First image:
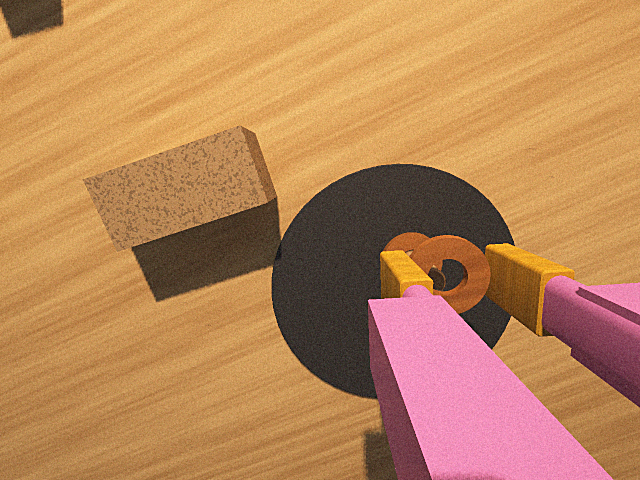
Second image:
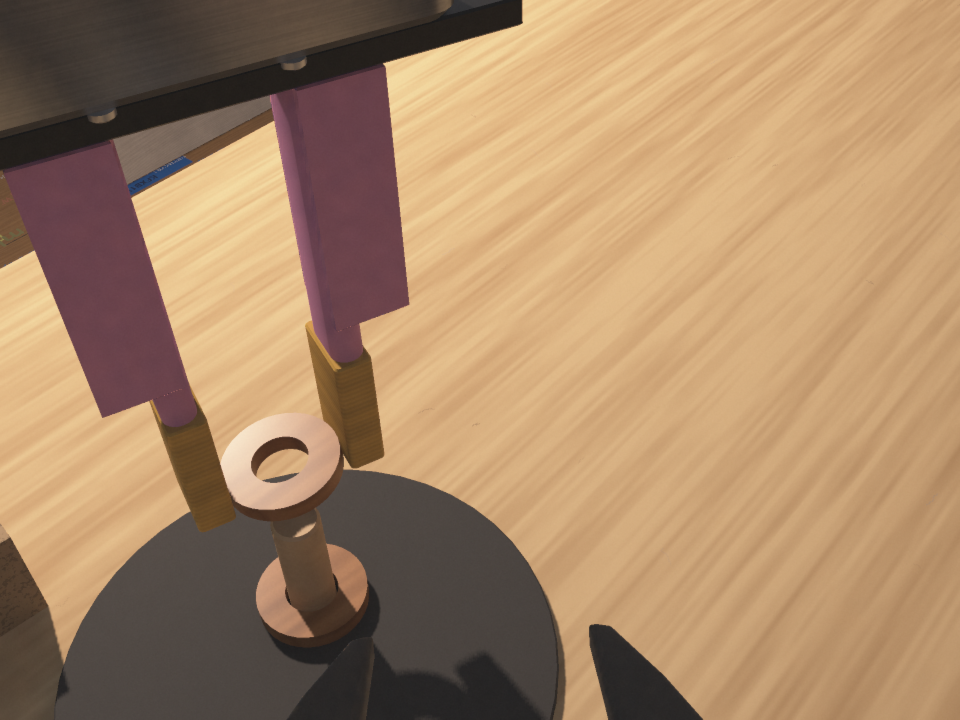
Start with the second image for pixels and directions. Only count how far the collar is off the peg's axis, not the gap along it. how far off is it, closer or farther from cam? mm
farther, 7 mm

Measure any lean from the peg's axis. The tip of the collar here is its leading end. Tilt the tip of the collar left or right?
Left

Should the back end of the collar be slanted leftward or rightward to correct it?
It should be slanted rightward.

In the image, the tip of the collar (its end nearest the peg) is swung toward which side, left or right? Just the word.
right
